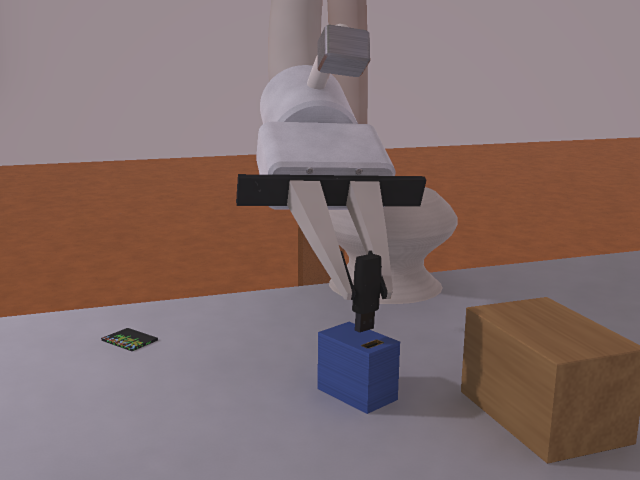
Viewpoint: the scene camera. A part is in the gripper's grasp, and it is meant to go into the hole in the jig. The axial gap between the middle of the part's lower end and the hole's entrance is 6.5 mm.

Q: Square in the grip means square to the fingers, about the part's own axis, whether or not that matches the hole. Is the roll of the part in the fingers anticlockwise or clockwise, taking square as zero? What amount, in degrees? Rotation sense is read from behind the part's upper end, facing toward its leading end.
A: 30 degrees anticlockwise

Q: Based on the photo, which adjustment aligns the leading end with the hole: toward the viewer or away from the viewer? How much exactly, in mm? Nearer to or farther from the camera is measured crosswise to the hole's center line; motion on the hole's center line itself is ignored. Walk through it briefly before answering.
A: Leading end at (364, 329), hole at (372, 344)
Gap along the axis ≈ 6.5 mm
Pushed straight in, it lands at (363, 339)
Its miss has a component of 3.8 px away from the viewer
Scale that way ≈ 0.67 px/mm
Offset = 3.8 / 0.67 = 5.7 mm
Answer: 5.7 mm toward

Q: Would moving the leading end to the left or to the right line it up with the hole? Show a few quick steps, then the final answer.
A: Leading end at (364, 329), hole at (372, 344)
Gap along the axis ≈ 6.5 mm
Pushed straight in, it lands at (363, 339)
Its miss has a component of 8.6 px to the left
Scale that way ≈ 1.71 px/mm
Offset = 8.6 / 1.71 = 5.0 mm
Answer: right

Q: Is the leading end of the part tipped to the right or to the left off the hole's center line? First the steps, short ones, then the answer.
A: Leading end at (364, 329)
30 mm back along its center line: (367, 280)
If it were straight, that would be at (365, 281)
The difference has a component of 1.6 px to the right
At about 1.74 px/mm, that's 1.6 / 1.74 = 0.9 mm
Its upper end leans asin(0.9 / 30) = 2° that way, so its leading end points to the left
Answer: left

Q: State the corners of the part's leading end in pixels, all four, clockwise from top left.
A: (354, 330), (368, 326), (374, 328), (359, 332)

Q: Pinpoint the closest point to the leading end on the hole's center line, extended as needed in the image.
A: (372, 333)
